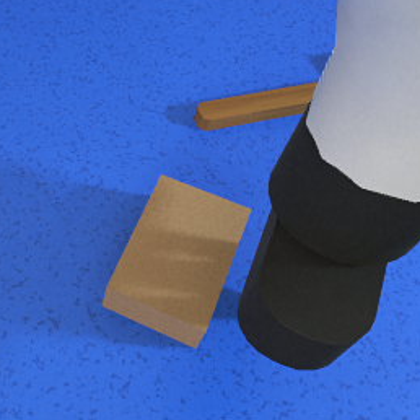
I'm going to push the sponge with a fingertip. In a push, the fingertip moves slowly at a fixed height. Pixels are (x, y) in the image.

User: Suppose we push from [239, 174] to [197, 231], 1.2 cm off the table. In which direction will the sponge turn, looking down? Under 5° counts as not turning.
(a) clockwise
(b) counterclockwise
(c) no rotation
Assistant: c
